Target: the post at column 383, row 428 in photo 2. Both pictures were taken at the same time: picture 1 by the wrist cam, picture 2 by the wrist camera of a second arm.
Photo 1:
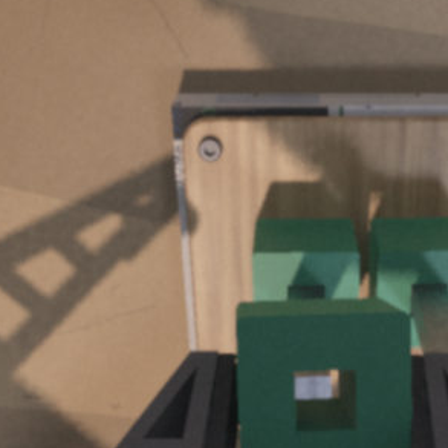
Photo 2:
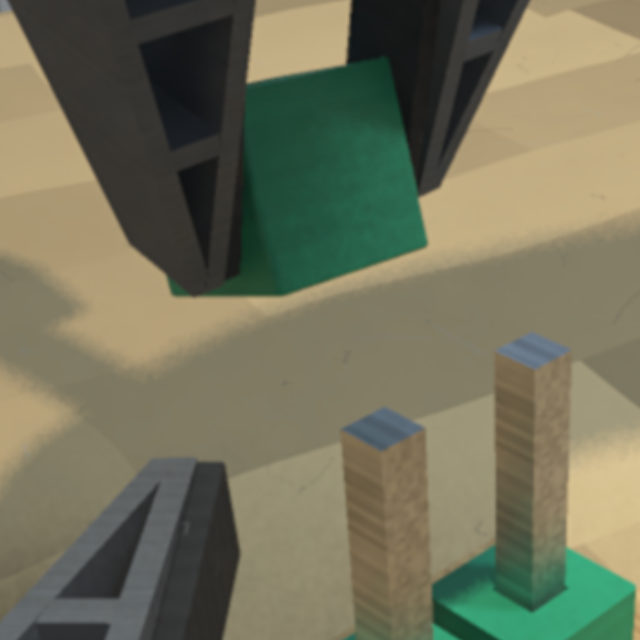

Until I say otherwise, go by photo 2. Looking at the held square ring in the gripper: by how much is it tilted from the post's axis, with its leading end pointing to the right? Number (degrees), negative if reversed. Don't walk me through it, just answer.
+9

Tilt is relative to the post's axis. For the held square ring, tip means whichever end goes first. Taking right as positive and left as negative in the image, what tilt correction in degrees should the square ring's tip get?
-9°

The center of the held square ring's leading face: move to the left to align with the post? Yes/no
no

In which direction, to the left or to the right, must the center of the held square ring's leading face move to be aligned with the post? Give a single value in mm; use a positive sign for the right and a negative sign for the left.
+7.4

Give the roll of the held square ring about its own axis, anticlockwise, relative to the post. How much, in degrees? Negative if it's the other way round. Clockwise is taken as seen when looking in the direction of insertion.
0

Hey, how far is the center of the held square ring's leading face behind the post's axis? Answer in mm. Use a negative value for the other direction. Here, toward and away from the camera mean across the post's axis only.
+9.0

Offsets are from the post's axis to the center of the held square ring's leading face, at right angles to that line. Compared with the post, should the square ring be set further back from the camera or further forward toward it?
Further forward

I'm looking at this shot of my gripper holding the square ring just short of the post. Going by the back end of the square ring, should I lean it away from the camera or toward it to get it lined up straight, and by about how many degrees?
Toward the camera, 17°

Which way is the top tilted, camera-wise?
Away from the camera.

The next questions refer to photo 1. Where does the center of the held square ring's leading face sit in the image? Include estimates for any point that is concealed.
(312, 373)

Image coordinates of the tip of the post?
(310, 394)

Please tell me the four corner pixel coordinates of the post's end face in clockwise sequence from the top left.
(289, 377), (330, 376), (330, 411), (290, 412)

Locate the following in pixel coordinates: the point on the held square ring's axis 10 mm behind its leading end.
(318, 386)

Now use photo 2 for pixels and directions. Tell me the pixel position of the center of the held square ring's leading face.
(300, 272)

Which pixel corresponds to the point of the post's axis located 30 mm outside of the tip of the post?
(367, 155)

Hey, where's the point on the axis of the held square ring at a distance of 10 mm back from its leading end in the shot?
(276, 175)

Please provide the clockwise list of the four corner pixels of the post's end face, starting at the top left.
(340, 429), (384, 406), (425, 427), (381, 451)

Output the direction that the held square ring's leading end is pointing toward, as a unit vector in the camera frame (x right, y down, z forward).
[0.19, 0.93, 0.31]

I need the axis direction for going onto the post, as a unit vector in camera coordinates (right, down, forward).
[-0.02, 0.83, 0.56]

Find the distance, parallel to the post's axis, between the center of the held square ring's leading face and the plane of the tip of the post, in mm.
14.1 mm

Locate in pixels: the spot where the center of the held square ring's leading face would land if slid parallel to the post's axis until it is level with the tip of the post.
(310, 389)

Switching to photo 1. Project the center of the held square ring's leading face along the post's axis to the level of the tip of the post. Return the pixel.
(309, 327)
